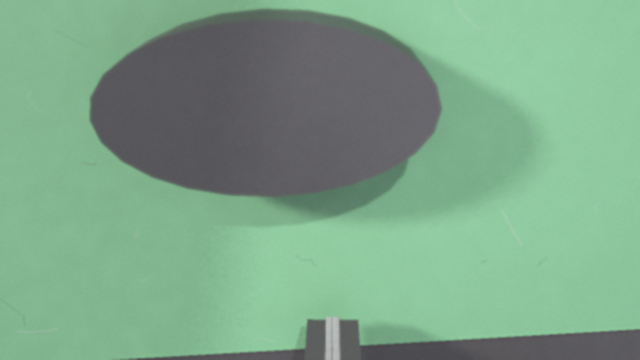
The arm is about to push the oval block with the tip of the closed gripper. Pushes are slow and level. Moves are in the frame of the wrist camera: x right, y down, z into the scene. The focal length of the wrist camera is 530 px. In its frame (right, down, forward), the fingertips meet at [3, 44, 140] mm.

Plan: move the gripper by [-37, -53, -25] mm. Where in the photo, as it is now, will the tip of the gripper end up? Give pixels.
[164, 138]

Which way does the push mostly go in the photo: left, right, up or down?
up

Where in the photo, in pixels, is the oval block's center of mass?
[267, 104]

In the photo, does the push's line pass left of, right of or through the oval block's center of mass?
Left of it

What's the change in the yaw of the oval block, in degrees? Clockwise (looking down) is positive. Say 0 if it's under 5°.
33
